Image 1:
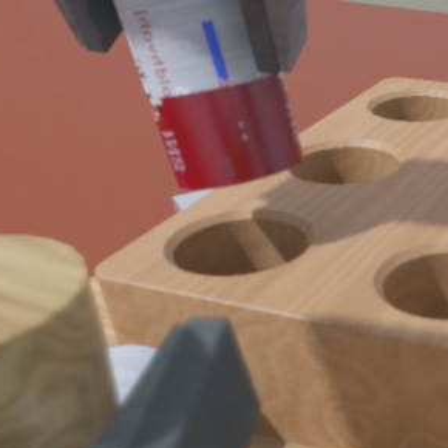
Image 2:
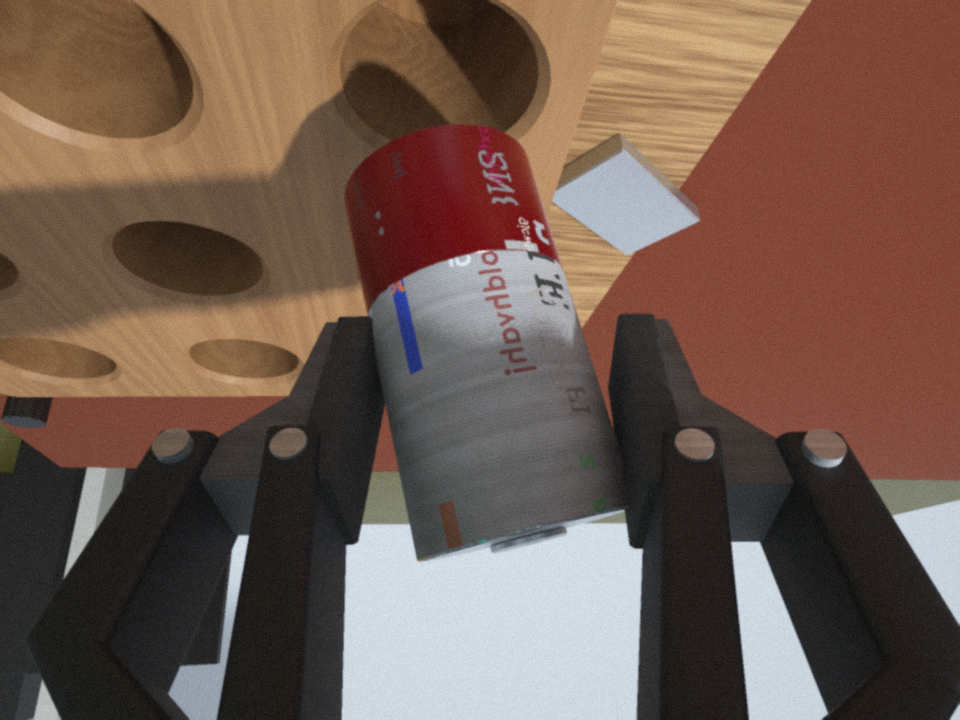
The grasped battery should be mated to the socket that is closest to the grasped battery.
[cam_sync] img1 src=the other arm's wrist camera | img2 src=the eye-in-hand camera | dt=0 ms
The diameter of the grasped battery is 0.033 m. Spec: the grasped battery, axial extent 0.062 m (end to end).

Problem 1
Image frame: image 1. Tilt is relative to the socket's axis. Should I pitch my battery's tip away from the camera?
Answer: Yes.
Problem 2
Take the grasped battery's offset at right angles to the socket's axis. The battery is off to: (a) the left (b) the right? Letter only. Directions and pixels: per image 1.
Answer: b
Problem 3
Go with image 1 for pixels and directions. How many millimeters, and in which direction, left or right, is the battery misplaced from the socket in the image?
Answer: 3.7 mm, right
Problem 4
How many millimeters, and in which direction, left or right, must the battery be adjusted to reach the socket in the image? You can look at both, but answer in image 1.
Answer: 3.7 mm, left
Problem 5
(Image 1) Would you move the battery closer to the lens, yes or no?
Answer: Yes
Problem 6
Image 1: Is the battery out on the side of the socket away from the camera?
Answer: Yes
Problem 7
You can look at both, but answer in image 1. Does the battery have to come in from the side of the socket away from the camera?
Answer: Yes
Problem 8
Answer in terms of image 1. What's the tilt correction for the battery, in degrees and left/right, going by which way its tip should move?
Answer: 7° left
